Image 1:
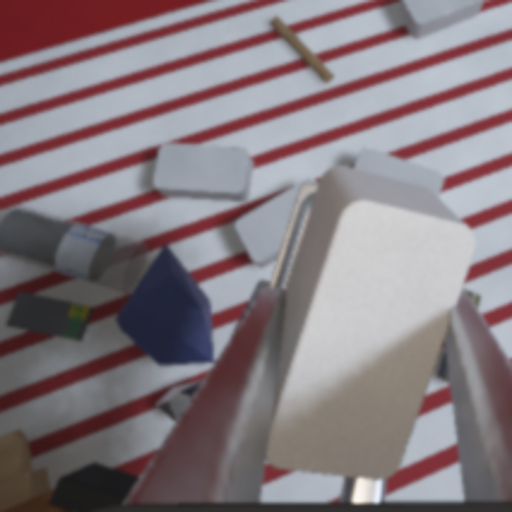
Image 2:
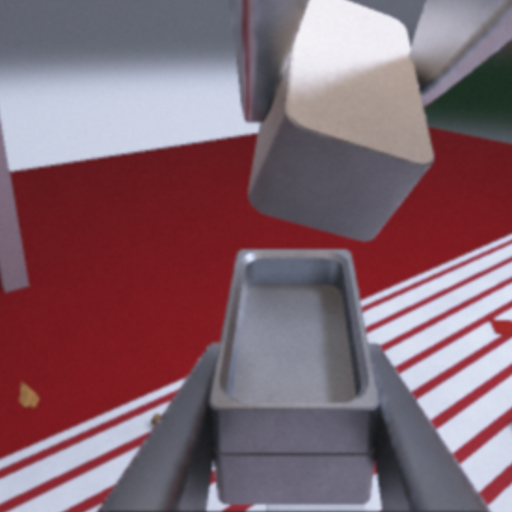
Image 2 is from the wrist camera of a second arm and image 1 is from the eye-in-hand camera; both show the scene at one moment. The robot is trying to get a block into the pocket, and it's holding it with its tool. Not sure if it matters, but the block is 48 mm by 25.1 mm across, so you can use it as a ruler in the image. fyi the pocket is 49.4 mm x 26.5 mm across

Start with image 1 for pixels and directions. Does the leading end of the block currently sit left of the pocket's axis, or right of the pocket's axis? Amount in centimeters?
Right, 0.57 cm

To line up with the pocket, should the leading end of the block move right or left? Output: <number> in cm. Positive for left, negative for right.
0.57

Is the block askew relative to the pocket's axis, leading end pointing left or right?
Left

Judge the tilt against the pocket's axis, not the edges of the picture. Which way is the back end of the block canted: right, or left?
It's canted right.

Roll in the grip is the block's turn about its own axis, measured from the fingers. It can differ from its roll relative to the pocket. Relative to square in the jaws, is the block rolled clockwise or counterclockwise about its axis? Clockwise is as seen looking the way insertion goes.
Clockwise

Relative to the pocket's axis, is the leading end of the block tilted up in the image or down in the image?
Up

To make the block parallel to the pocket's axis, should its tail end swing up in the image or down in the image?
Up

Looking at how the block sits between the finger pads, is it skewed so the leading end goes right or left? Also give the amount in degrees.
Left, 13°

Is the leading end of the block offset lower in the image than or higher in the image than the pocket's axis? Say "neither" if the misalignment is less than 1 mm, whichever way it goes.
Higher

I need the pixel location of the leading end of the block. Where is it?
(347, 288)

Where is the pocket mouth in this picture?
(329, 299)

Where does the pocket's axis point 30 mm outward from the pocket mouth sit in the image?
(322, 303)

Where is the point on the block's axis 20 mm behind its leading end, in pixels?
(371, 343)

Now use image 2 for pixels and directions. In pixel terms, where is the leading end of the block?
(316, 140)

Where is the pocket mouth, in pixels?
(294, 311)

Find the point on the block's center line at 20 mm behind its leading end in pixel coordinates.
(356, 65)

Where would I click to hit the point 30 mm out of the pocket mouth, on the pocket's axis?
(294, 196)

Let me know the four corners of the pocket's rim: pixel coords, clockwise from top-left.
(246, 253), (341, 253), (364, 396), (223, 396)

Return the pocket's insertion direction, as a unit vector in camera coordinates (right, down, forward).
[0.00, 0.92, 0.38]

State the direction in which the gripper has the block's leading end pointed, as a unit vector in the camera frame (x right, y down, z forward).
[-0.34, 0.67, 0.66]

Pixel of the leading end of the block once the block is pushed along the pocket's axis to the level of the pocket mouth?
(313, 299)

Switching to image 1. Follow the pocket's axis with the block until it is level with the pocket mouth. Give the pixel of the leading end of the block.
(351, 287)

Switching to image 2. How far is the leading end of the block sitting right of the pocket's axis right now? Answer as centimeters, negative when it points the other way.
0.45

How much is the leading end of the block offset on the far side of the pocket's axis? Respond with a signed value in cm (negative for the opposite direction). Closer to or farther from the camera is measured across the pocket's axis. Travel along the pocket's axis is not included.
0.45

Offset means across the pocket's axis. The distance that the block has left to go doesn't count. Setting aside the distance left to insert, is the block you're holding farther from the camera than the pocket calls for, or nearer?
Farther
